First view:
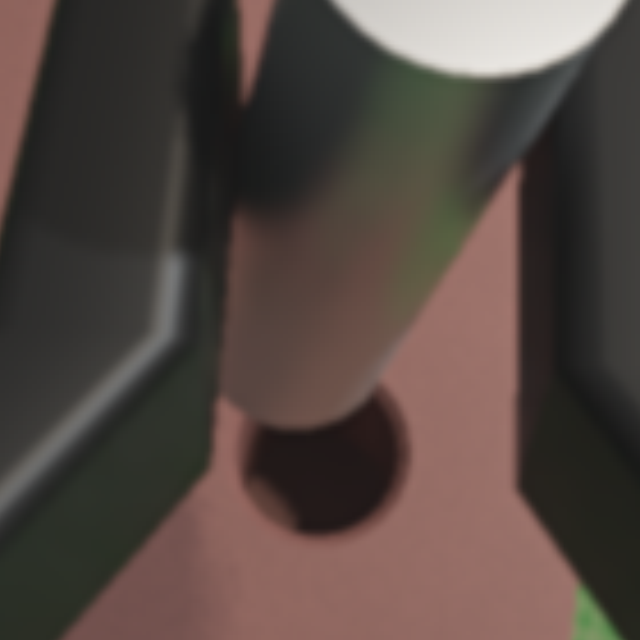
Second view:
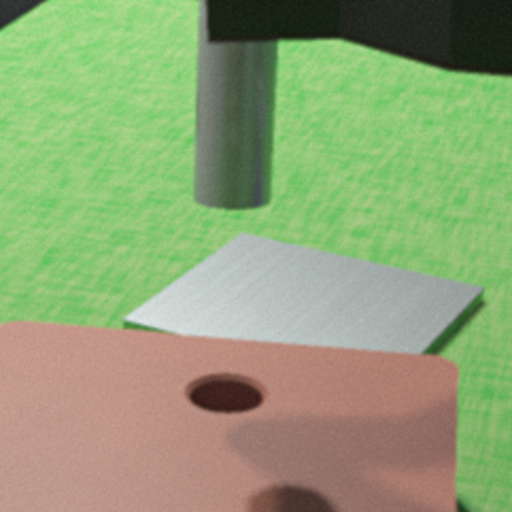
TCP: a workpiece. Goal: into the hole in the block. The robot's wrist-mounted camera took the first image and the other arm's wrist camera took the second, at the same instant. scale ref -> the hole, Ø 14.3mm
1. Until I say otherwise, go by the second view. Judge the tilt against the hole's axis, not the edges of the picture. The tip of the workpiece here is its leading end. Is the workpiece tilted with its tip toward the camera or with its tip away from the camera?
It's tilted 7° with its tip toward the camera.
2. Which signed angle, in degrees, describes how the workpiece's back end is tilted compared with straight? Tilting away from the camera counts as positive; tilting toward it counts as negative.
+7°
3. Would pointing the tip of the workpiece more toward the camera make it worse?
Yes
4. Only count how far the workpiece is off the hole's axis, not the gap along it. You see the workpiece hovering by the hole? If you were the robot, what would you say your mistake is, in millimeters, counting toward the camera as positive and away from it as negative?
+1.8 mm
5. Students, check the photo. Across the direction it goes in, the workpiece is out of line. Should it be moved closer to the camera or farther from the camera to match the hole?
Farther
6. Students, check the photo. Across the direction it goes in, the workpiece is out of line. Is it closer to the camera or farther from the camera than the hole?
Closer
